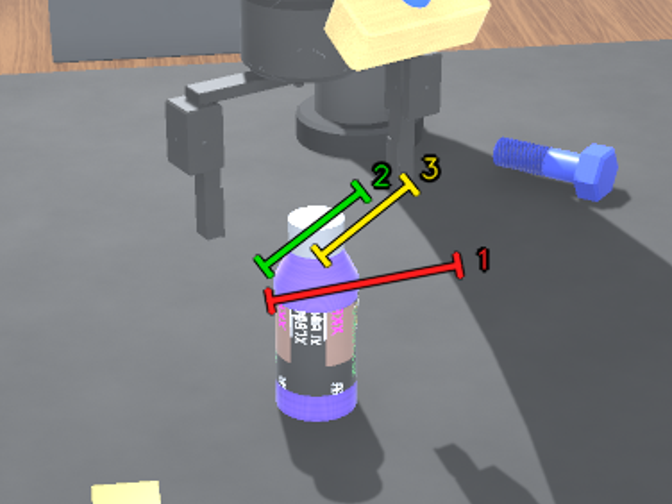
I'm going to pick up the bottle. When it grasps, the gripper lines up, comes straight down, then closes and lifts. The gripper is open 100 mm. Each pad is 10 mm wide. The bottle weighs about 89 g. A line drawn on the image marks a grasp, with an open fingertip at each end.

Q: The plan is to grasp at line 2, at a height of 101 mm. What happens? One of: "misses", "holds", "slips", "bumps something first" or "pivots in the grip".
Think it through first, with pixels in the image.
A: Open fingertips: (263, 266) and (361, 191)
Way in: clear.
The fingers overlap it by 5 mm from their tips.
Width at the pads: 27 mm
Once gripped, the pads press on it head-on.
Weight: about 89 g
Center of mass: (316, 322), 1 mm horizontally from the middle of where it's gripped
The pads can hold that.
Answer: holds
